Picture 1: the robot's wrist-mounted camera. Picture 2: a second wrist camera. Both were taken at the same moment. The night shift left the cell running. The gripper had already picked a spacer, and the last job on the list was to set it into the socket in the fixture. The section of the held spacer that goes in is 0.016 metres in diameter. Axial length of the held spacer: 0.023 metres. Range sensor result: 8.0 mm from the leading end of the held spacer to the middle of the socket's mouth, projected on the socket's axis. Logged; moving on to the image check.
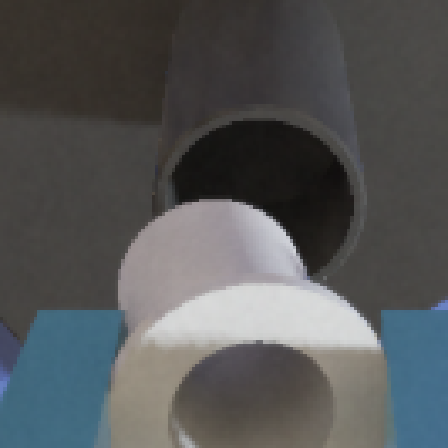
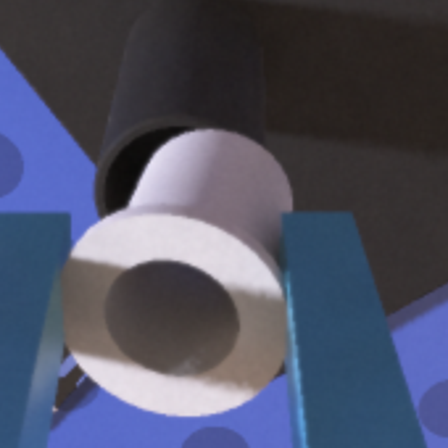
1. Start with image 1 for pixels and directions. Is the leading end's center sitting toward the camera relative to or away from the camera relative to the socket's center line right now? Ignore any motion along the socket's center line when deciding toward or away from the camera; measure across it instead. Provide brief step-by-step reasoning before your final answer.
Image 1: leading end at (210, 285), socket at (259, 207)
Image 2: leading end at (216, 198), socket at (179, 195)
Let g be the gap along the axis, d the offset away from image 1's camera, and s the offset to the right in image 1
s ≈ -4.3 mm
In image 1 it looks 6.7 mm out along the axis: 0.41 g + 0.91 d + 0.03 s = 6.7
In image 2 it looks -0.1 mm out along the axis: 0.45 g - 0.89 d + 0.07 s = -0.1
Solving: g = 8.1 mm, d = 3.9 mm
So: away
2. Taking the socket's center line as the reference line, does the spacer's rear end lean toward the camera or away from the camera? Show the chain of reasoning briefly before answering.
If it were straight, the spacer would be seen about 27° from end-on
It's seen about 26° from end-on
Its rear end leans 27 - 26 = 1° toward the camera, so its leading end points away from the camera
So: toward
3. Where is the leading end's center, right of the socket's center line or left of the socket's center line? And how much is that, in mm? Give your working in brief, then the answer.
Leading end at (210, 285), socket at (259, 207)
Gap along the axis ≈ 8.0 mm
Pushed straight in, it lands at (211, 246)
Its miss has a component of 47.0 px left
Scale that way ≈ 11.05 px/mm
Offset = 47.0 / 11.05 = 4.3 mm
So: 4.3 mm left
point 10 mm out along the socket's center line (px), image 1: (260, 255)
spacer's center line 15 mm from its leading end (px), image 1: (236, 365)
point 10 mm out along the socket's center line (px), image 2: (174, 238)
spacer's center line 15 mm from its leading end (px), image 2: (188, 272)
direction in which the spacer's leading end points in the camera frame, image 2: [0.18, -0.46, 0.87]
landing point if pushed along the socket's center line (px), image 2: (218, 165)
